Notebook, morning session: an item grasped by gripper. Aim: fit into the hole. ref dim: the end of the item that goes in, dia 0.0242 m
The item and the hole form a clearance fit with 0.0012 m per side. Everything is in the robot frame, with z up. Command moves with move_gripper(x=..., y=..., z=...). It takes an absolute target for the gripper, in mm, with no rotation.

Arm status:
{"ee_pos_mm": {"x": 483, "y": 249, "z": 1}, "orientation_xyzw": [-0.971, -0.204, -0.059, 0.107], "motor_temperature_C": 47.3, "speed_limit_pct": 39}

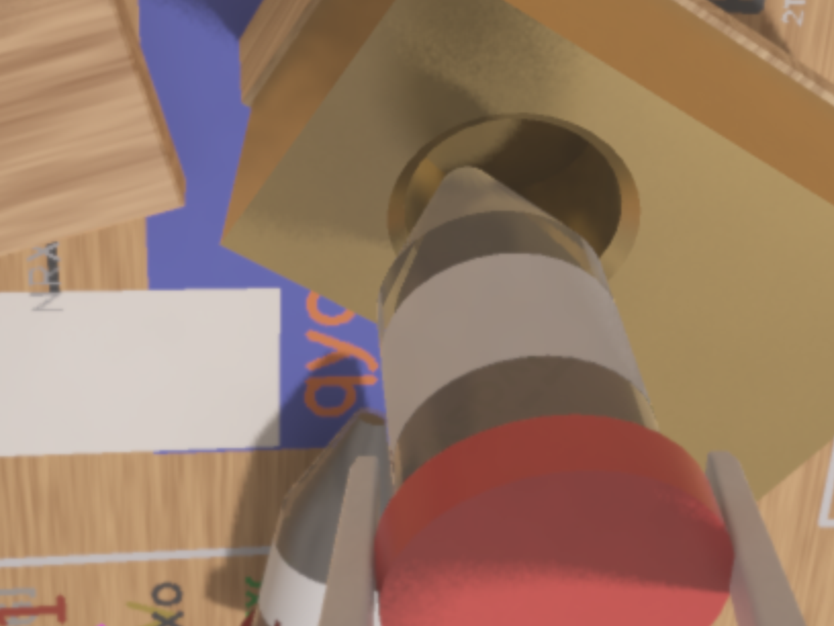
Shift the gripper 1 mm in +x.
move_gripper(x=484, y=249, z=1)
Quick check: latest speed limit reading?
39%
